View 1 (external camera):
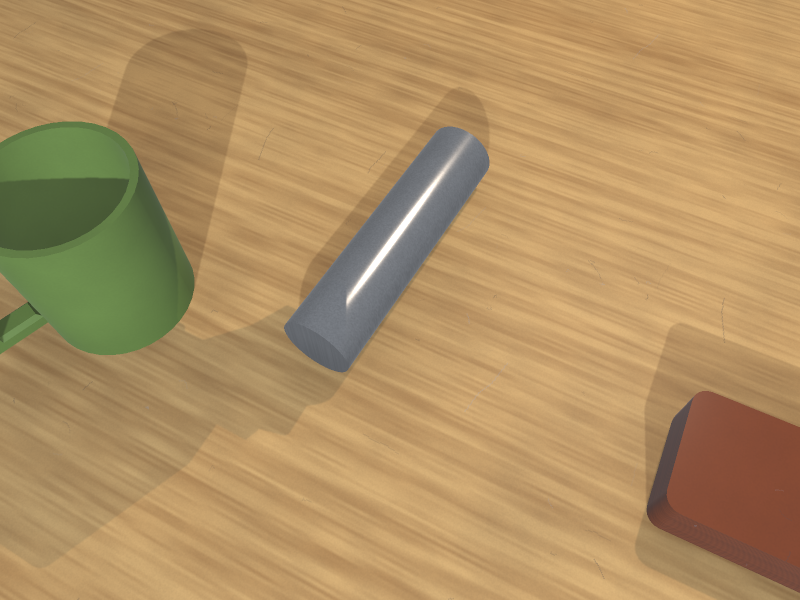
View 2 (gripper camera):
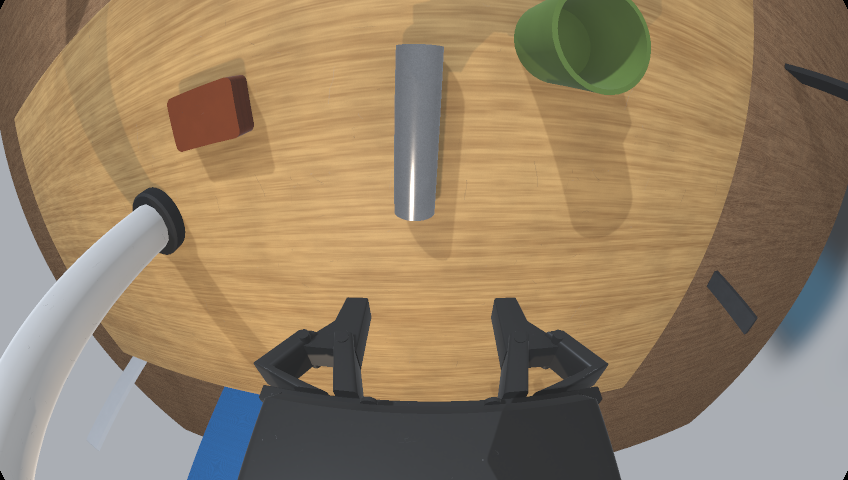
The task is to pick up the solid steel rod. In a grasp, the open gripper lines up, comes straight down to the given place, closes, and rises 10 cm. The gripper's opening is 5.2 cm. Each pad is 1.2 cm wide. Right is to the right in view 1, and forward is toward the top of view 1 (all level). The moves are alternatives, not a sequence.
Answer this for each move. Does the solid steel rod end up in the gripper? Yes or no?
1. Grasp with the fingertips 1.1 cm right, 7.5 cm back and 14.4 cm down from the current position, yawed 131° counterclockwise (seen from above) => No
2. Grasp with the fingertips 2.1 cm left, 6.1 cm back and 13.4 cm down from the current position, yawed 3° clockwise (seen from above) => No
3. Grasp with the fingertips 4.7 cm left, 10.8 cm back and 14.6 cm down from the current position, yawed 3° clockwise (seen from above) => No
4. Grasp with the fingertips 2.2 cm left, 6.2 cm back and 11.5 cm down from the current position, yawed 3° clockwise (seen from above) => No
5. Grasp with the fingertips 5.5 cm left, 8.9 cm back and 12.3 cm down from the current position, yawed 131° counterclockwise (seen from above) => No
